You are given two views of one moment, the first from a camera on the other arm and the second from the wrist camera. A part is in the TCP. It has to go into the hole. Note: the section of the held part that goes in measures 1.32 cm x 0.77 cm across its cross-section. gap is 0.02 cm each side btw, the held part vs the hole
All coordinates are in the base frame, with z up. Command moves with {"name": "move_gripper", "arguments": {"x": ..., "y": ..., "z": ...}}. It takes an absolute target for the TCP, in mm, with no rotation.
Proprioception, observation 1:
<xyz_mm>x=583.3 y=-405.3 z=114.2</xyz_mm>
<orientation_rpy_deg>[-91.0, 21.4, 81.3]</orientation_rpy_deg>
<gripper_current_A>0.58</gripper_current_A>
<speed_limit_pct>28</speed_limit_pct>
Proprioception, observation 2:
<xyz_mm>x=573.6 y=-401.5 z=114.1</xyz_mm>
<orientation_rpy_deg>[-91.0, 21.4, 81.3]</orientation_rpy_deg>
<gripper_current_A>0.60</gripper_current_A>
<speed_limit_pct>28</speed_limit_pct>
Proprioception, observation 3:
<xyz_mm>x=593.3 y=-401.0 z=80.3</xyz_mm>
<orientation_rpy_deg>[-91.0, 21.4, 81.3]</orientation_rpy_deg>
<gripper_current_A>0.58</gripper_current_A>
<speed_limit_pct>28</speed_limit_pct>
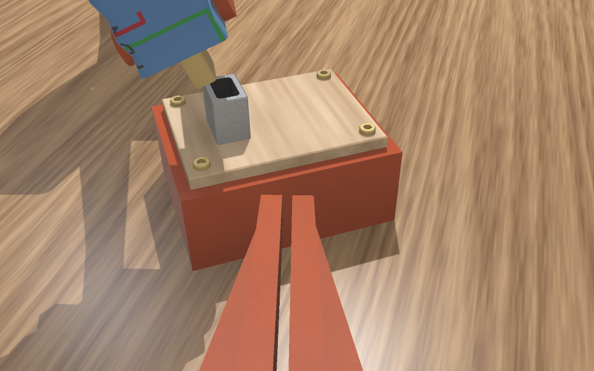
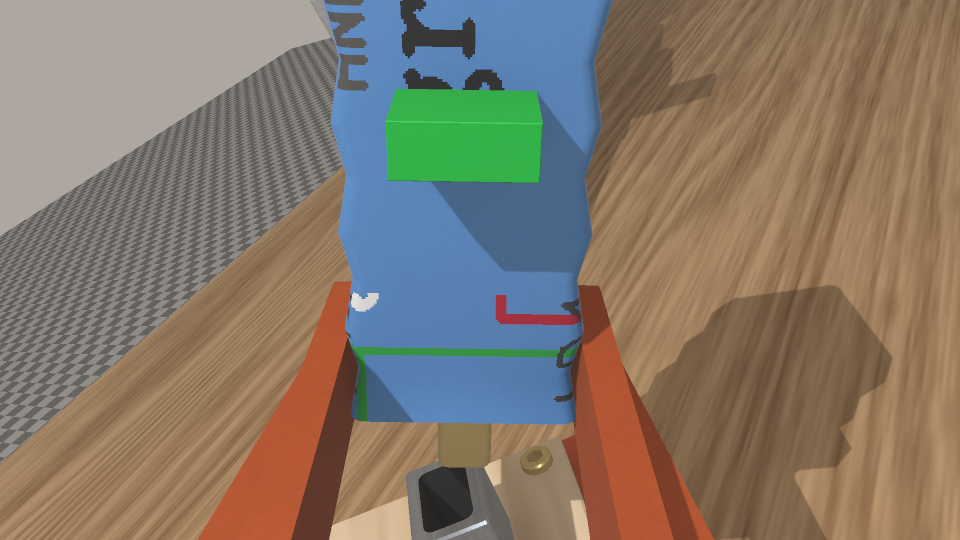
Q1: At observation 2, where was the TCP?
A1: x=573.6 y=-401.5 z=114.1

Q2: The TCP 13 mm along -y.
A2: {"name": "move_gripper", "arguments": {"x": 593.3, "y": -414.0, "z": 80.3}}

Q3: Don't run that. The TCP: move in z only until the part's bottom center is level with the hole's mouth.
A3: {"name": "move_gripper", "arguments": {"x": 593.3, "y": -401.0, "z": 73.5}}
